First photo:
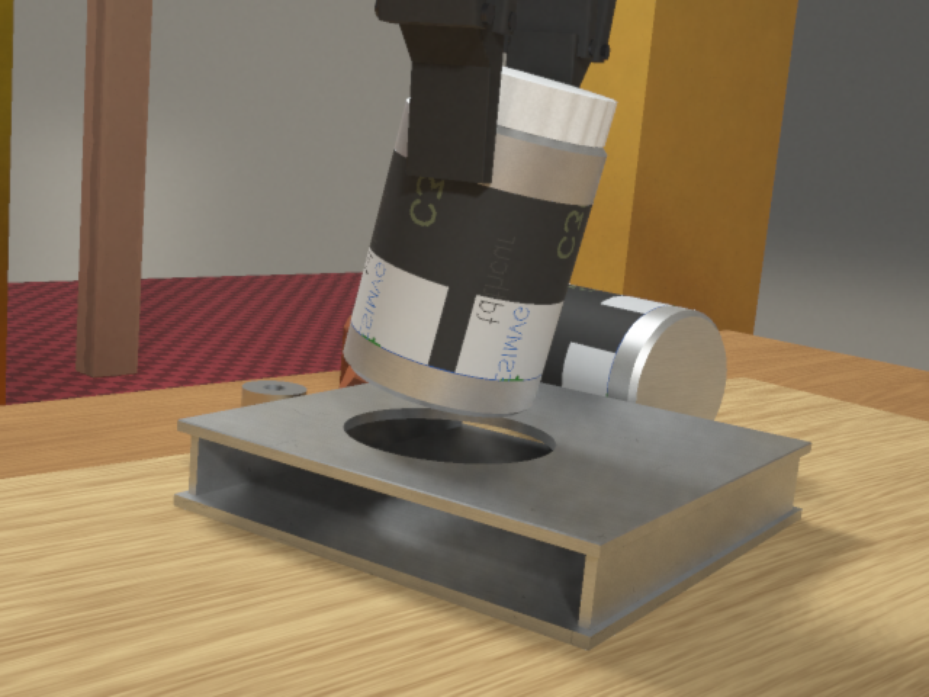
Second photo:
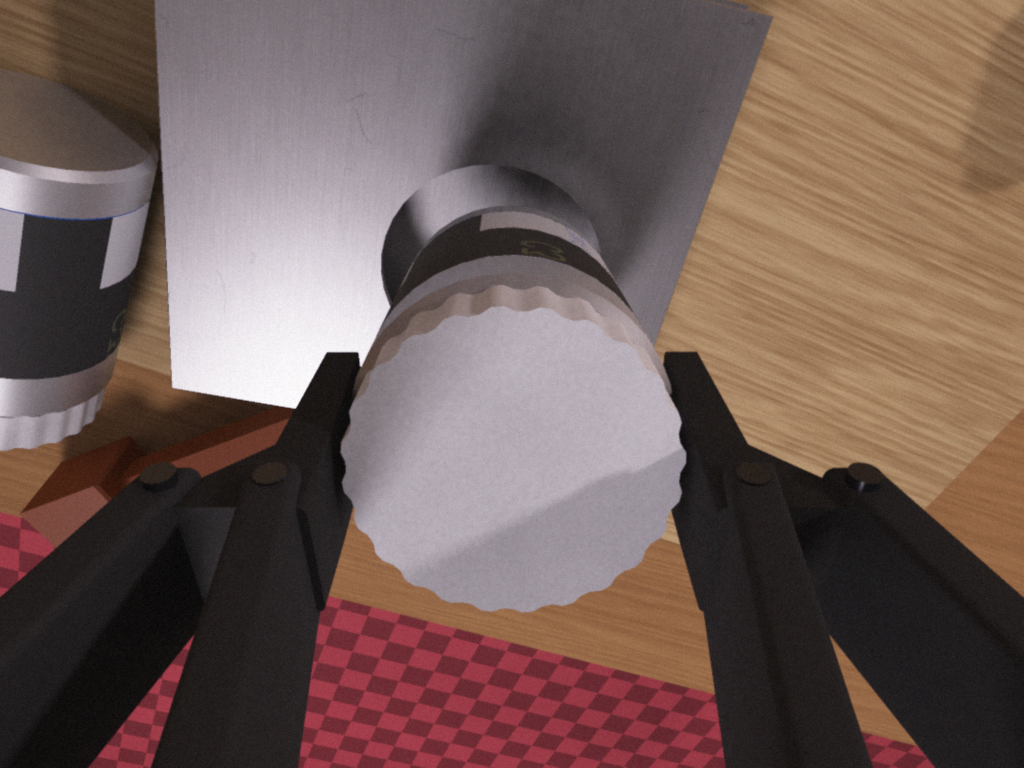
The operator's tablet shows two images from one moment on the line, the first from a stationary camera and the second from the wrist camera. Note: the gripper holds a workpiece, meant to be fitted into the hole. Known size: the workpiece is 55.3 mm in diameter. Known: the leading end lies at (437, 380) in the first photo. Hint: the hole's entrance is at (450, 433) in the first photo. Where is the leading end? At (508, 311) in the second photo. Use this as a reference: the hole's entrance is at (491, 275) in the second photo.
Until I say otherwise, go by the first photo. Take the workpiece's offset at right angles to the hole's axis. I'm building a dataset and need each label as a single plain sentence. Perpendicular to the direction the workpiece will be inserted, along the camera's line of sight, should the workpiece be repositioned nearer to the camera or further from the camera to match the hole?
It should be repositioned further from the camera.
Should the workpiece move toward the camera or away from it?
away
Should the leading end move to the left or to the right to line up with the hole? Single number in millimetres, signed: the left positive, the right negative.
-5
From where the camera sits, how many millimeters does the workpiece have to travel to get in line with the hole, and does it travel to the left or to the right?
5 mm, to the right
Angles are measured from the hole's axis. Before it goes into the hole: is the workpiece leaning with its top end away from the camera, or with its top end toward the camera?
toward
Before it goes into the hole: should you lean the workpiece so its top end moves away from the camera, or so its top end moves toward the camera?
away
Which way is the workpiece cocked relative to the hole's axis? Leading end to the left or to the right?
Left
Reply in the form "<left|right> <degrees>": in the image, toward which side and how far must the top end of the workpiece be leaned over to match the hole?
left 10
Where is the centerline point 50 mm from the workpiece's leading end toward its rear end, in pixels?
(484, 210)
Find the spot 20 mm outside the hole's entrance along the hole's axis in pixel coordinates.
(456, 365)
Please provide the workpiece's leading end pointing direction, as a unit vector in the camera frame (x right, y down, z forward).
[-0.26, 0.93, 0.26]
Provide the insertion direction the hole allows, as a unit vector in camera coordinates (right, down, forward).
[-0.09, 0.98, 0.18]
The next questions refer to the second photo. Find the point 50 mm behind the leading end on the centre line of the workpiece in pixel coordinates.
(510, 382)
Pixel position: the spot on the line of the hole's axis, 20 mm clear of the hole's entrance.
(489, 308)
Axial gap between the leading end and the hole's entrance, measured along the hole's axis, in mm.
16 mm
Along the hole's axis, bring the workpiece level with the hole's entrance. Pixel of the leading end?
(508, 285)
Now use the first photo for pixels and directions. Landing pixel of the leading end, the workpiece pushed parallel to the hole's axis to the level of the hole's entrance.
(432, 435)
